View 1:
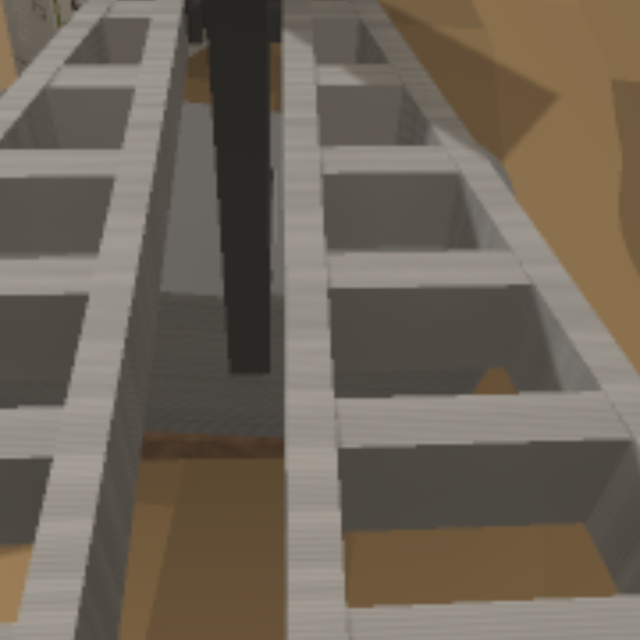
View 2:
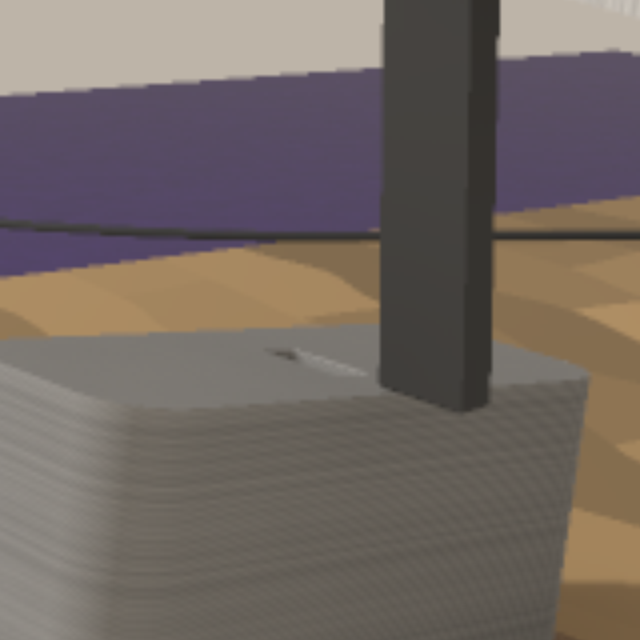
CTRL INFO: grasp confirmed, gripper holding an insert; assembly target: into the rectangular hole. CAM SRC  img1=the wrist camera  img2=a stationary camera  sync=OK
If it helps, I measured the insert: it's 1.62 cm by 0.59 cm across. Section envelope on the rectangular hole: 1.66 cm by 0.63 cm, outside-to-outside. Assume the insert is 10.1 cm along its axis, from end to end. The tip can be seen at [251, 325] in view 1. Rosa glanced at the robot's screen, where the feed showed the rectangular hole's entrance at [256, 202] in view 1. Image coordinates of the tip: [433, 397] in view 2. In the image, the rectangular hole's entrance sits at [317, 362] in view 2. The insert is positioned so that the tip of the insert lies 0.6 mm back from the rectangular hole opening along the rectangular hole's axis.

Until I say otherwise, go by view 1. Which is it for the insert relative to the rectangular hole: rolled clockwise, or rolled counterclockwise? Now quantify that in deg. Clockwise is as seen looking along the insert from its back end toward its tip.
0°
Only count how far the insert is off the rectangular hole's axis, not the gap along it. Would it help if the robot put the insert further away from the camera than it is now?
Yes
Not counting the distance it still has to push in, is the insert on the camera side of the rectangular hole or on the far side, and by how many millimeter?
On the camera side, 24.0 mm.
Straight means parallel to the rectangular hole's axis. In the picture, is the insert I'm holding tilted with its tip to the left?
No
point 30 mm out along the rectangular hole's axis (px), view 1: [286, 78]
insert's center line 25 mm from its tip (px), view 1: [248, 222]
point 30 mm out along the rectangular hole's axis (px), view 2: [341, 169]
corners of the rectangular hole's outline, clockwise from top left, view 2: [265, 351], [294, 349], [370, 374], [341, 376]
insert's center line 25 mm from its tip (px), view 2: [436, 229]
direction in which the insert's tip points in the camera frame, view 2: [0.01, 0.98, 0.20]
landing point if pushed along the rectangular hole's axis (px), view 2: [433, 401]
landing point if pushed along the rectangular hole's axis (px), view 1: [250, 327]
